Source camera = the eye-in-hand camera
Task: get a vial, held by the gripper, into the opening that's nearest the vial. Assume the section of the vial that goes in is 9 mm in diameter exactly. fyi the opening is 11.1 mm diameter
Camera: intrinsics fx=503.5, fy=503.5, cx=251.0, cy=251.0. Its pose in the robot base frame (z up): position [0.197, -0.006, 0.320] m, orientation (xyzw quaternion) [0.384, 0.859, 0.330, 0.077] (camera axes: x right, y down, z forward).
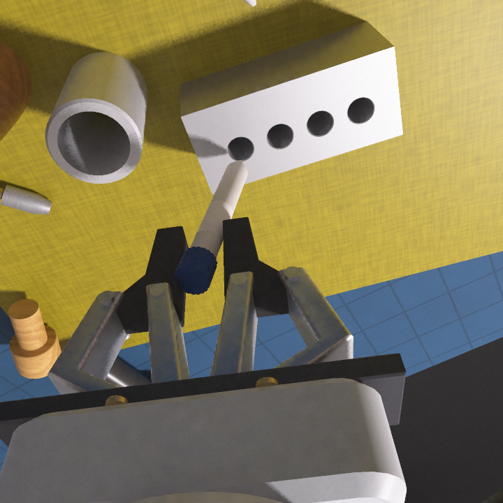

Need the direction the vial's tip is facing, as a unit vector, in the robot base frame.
[-0.19, 0.22, -0.96]
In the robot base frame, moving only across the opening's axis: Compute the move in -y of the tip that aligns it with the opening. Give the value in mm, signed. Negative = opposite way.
1
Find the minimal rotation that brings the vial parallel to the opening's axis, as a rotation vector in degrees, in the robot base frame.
[-13, -11, 0]
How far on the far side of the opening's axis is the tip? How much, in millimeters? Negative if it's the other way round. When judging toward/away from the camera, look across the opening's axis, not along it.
3
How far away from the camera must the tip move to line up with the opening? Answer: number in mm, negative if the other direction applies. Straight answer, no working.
-3
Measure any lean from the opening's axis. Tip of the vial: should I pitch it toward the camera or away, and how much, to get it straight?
Toward, 4°
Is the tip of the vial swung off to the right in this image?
Yes.
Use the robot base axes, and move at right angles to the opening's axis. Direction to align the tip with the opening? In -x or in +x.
-x
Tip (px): (240, 162)
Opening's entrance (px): (240, 149)
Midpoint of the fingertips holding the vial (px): (205, 234)
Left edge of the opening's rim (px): (227, 152)
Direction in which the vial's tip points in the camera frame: [0.18, -0.61, 0.78]
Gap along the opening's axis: 6 mm
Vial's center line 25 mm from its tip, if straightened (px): (247, 194)
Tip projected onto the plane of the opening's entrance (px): (239, 155)
